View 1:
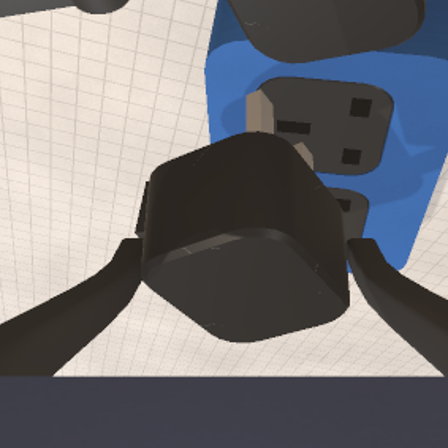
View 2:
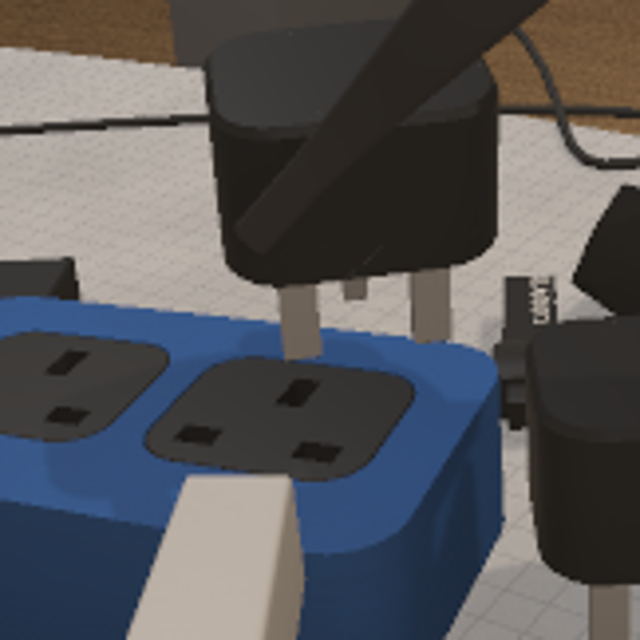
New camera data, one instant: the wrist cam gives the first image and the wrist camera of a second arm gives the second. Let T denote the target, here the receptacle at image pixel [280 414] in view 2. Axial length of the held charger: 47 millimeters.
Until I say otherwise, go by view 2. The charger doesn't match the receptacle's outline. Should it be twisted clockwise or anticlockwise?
clockwise
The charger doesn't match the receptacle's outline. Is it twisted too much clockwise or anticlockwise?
anticlockwise
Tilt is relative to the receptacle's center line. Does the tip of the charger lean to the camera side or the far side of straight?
It leans to the far side, by 8.7°.
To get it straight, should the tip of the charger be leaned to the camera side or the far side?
Lean it 8.7° to the camera side.
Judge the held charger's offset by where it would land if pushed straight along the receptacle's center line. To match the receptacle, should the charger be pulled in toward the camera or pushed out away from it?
Pulled in
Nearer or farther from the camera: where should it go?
nearer
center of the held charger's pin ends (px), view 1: (248,137)
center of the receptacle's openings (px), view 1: (320,130)
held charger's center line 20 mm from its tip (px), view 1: (248,199)
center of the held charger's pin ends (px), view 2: (359,313)
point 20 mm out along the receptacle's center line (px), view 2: (266,309)
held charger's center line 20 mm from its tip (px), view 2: (353,215)
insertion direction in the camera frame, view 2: [0.03, 0.83, 0.55]
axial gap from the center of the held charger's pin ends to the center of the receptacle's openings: 10.8 mm
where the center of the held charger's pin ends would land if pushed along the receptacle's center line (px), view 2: (364,367)
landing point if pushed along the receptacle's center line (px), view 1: (253,105)
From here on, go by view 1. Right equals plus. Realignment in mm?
18.8 mm
